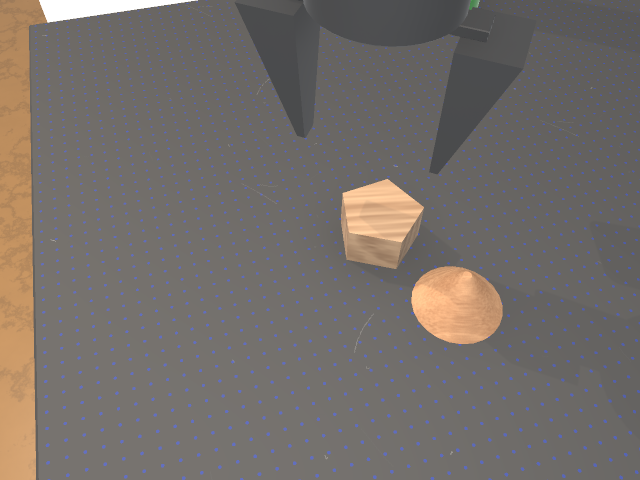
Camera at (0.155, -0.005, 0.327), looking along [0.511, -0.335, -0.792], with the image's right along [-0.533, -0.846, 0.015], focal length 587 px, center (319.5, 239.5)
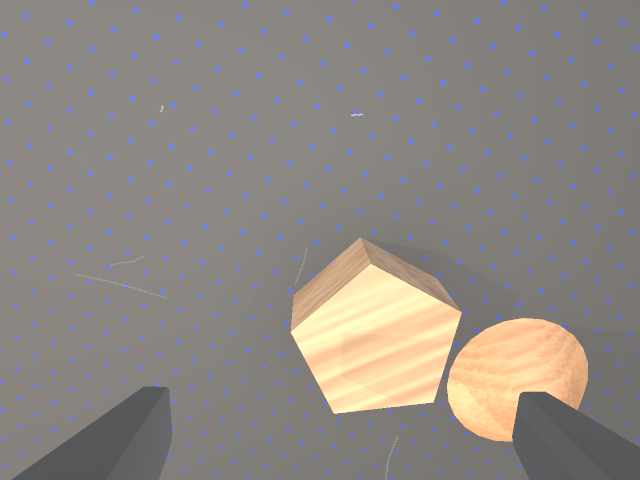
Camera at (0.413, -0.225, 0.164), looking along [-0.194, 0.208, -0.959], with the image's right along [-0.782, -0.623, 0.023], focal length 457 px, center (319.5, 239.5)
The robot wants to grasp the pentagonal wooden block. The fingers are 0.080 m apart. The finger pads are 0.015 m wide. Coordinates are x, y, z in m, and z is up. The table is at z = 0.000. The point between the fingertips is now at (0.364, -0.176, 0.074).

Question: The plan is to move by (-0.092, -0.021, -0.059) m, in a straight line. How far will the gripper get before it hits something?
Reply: About 0.085 m
